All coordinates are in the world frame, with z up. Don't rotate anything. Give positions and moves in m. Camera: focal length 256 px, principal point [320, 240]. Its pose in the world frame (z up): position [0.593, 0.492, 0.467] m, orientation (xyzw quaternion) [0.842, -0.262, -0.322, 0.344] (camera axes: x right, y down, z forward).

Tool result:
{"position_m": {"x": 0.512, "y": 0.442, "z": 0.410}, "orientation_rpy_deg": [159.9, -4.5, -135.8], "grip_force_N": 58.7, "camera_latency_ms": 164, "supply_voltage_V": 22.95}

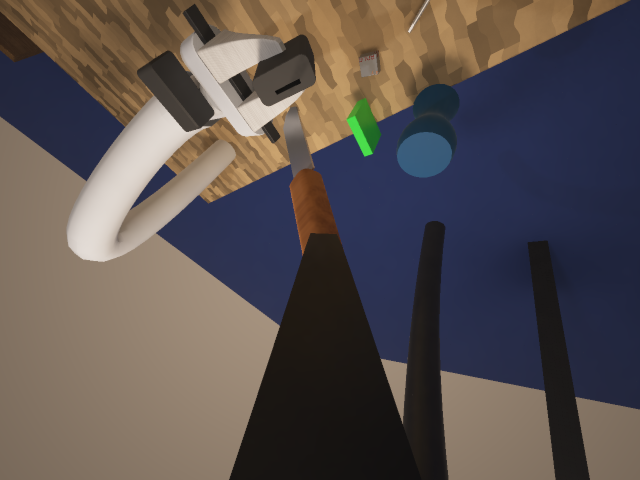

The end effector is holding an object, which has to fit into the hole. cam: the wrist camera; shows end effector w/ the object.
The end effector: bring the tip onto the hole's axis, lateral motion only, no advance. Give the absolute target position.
{"x": 0.518, "y": 0.448, "z": 0.410}
